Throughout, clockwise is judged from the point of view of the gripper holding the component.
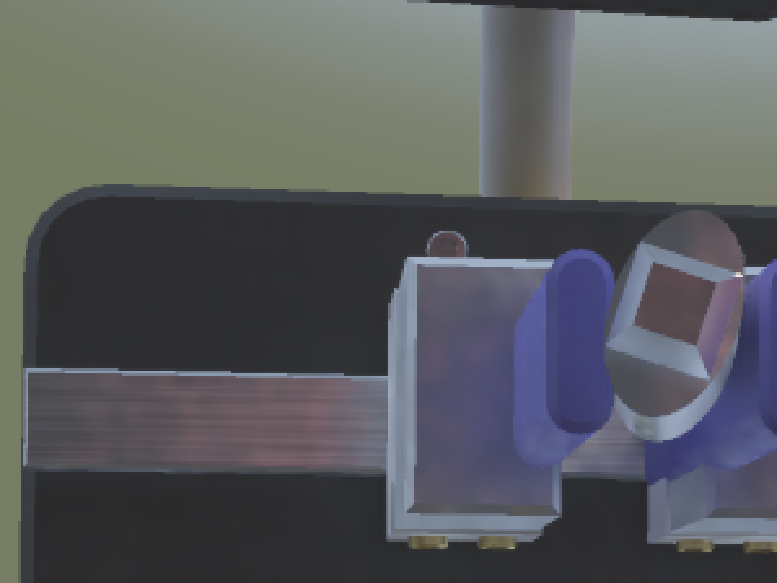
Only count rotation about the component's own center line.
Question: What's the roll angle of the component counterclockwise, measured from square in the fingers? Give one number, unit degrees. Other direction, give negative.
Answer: 18

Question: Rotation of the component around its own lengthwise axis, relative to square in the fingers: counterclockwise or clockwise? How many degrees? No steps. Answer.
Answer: 18 degrees counterclockwise
